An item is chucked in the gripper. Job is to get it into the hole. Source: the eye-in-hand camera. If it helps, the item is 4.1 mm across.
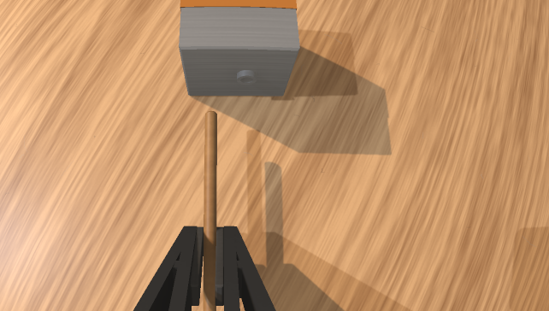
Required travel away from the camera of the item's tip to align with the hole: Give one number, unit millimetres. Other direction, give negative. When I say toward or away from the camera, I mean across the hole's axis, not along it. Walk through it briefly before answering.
Tip at (211, 112), hole at (246, 80)
Gap along the axis ≈ 12.8 mm
Pushed straight in, it lands at (211, 79)
Its miss has a component of 1.4 px closer to the camera
Scale that way ≈ 1.27 px/mm
Offset = 1.4 / 1.27 = 1.1 mm
=> +1.1

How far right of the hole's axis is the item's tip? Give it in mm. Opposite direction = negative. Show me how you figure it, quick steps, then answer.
Tip at (211, 112), hole at (246, 80)
Gap along the axis ≈ 12.8 mm
Pushed straight in, it lands at (211, 79)
Its miss has a component of 35.2 px left
Scale that way ≈ 2.86 px/mm
Offset = 35.2 / 2.86 = 12.3 mm
=> -12.3
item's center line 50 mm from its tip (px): (209, 262)
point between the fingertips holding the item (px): (210, 235)
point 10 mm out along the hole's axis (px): (247, 106)
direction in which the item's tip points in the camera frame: [0.00, -0.99, 0.16]
